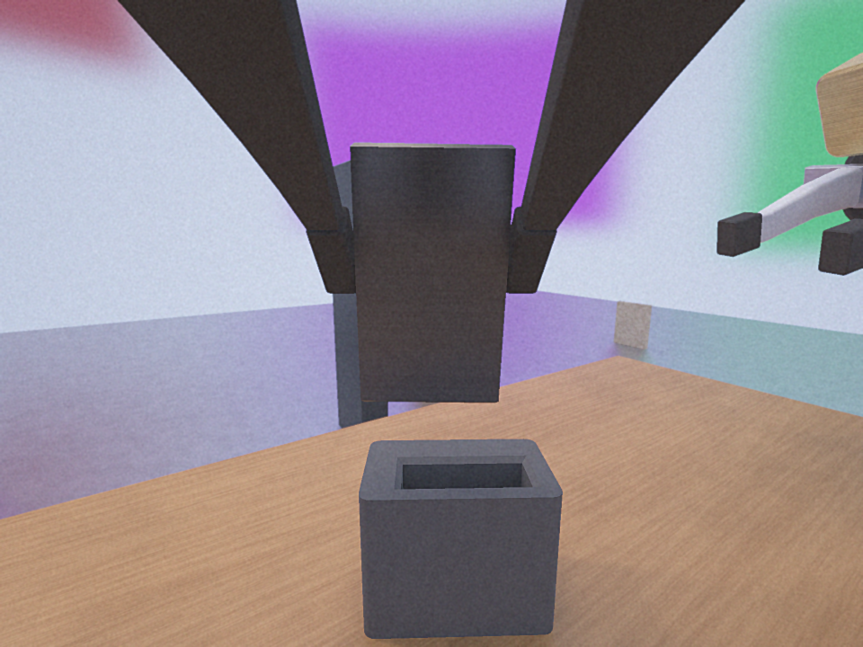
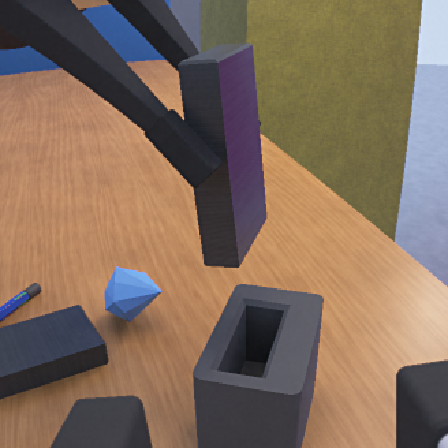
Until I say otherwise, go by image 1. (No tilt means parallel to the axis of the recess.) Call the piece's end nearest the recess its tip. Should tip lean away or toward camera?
toward

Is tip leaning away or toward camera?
away

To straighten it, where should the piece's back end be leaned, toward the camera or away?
It should be leaned away from the camera.

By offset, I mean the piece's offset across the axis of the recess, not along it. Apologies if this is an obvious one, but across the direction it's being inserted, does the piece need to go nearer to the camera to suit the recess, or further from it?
further

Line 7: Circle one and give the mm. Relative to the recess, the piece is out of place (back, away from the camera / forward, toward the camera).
Forward, toward the camera, 10.2 mm

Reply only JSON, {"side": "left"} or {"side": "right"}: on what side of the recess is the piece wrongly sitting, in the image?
{"side": "left"}

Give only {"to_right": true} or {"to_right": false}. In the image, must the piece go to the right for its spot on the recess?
{"to_right": true}
